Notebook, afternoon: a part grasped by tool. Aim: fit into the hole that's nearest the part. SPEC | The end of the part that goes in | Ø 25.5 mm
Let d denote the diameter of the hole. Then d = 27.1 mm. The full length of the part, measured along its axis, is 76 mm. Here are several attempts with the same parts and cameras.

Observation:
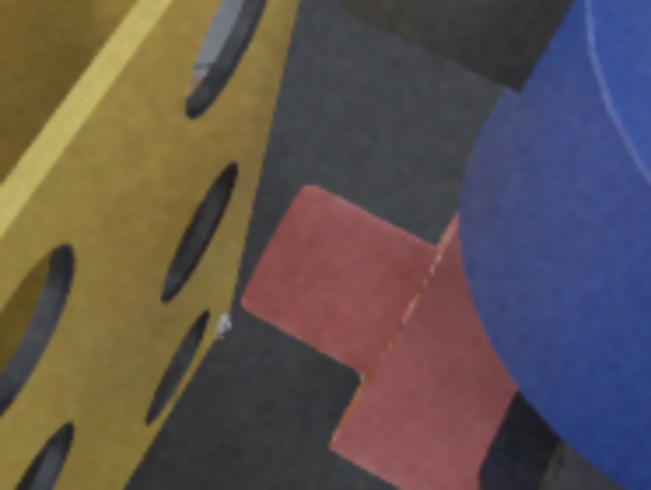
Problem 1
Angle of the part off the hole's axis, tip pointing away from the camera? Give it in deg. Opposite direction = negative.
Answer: -3

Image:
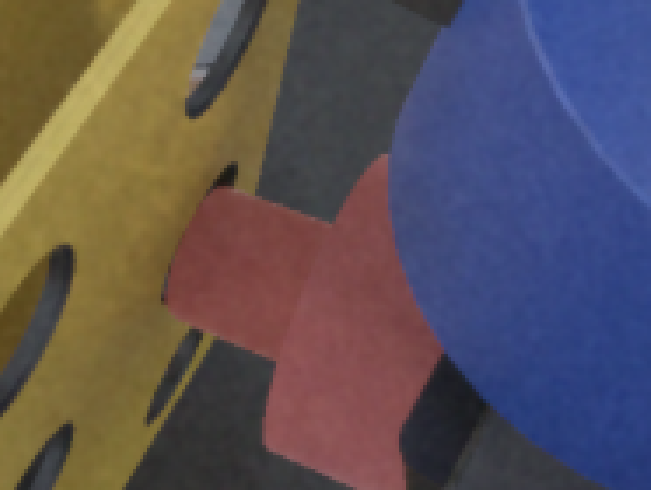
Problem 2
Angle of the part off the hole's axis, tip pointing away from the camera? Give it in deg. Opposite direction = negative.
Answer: 6

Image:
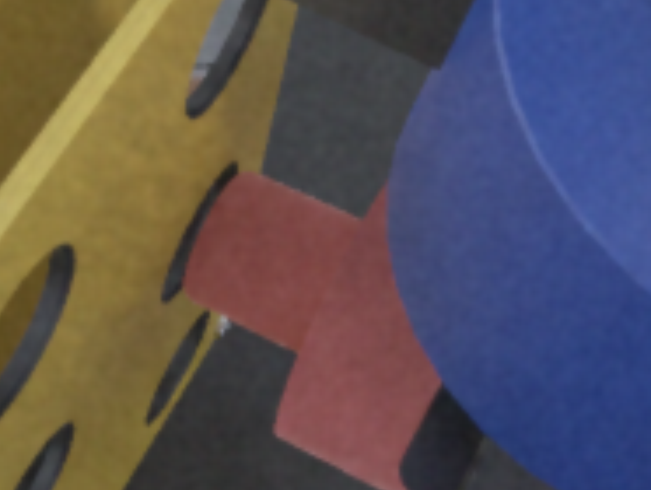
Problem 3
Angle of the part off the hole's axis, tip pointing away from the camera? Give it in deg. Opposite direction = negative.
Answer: 3

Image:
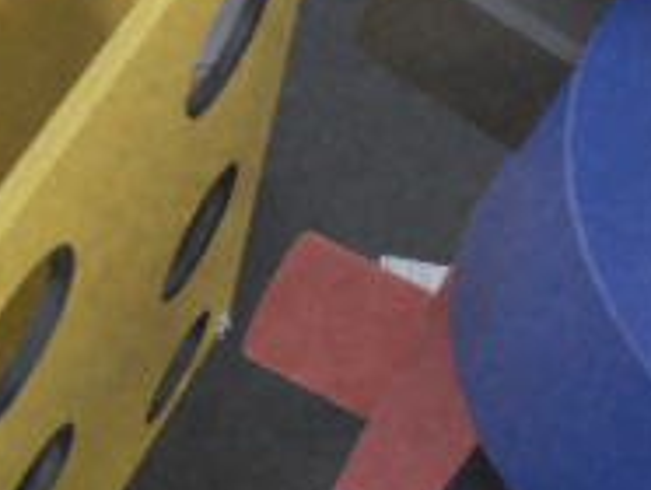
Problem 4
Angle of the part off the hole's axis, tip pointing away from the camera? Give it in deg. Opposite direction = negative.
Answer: 0

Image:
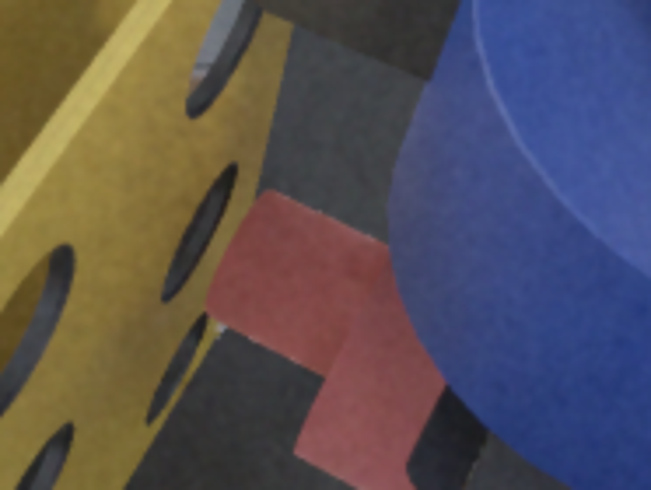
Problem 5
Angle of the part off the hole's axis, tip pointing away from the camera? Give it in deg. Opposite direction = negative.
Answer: 0

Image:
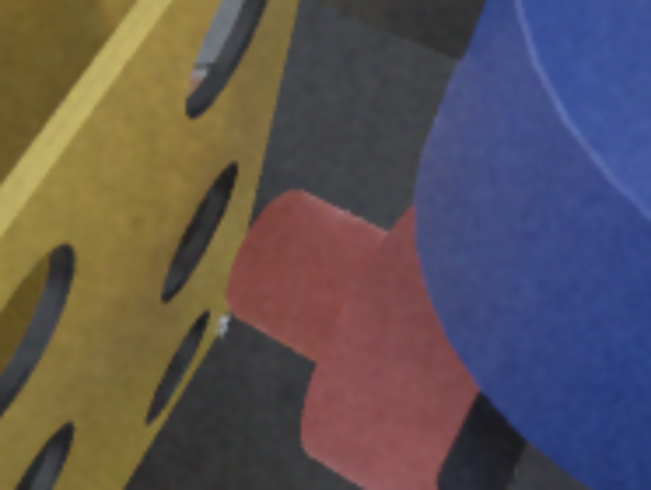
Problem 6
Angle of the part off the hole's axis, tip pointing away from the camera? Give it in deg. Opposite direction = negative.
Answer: 13

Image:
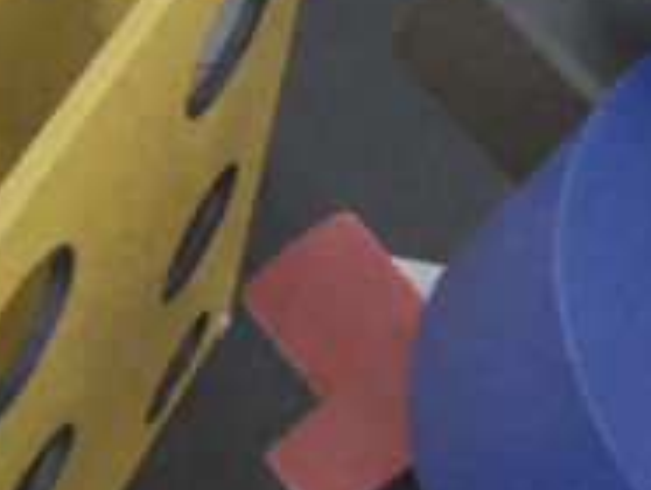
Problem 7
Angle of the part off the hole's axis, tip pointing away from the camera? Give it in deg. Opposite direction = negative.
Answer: 3

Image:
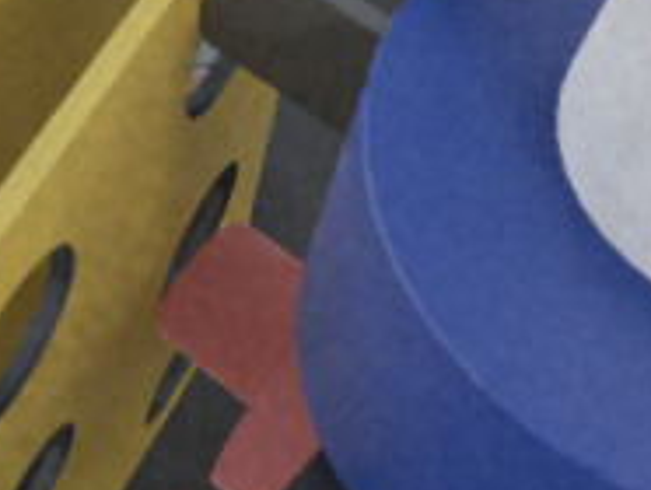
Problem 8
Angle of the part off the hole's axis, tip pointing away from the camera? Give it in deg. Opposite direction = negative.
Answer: 5
